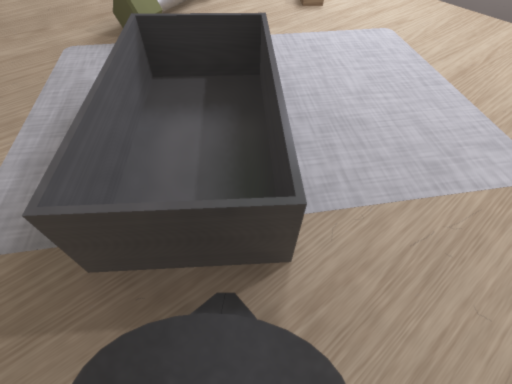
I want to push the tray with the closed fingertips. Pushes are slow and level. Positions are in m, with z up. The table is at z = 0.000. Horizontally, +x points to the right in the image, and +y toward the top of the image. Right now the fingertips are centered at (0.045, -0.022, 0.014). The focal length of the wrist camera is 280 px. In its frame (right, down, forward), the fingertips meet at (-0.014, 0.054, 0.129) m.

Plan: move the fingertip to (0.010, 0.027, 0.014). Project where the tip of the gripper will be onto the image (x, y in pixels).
(171, 217)

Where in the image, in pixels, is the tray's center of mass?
(197, 124)

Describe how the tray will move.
It slides, and turns clockwise by about 5° (seen from above).
